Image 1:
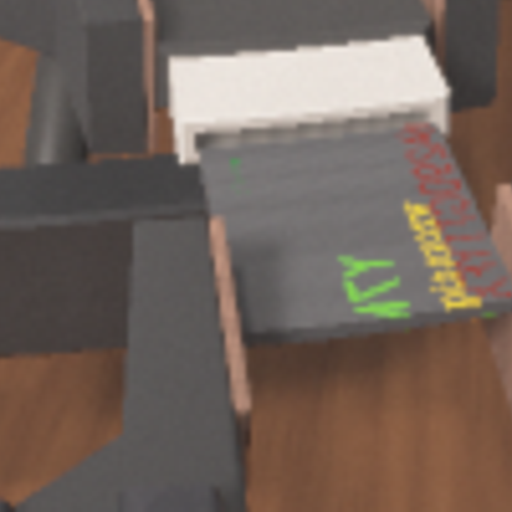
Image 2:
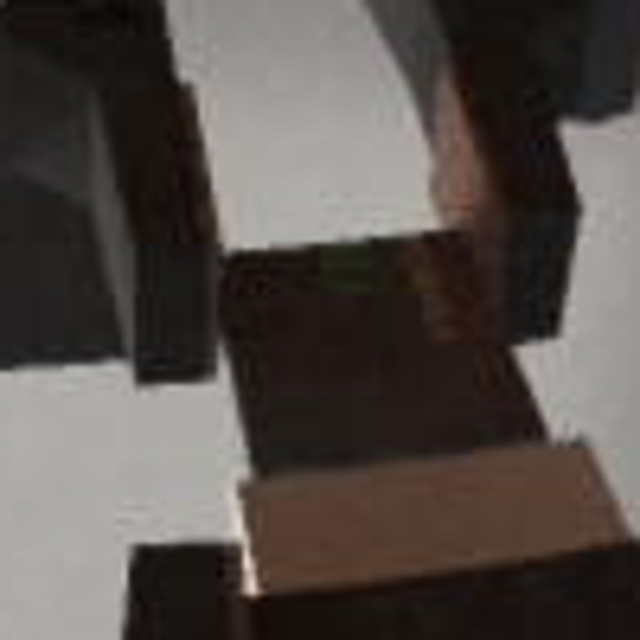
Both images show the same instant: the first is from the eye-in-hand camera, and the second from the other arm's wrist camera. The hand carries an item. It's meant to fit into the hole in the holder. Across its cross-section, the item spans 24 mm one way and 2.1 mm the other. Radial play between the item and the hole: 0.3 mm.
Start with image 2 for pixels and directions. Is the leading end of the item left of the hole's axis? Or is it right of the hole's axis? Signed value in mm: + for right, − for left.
0
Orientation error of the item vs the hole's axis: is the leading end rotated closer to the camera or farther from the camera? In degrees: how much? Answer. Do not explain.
0°
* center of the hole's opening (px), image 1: (315, 132)
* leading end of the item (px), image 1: (318, 144)
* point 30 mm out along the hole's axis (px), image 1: (367, 295)
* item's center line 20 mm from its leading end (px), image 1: (353, 250)
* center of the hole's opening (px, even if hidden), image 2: (410, 484)
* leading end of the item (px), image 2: (403, 464)
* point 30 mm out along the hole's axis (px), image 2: (343, 276)
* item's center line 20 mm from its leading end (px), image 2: (359, 323)
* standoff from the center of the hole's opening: 3 mm
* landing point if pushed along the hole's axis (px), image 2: (409, 485)
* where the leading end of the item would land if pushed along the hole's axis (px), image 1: (314, 131)
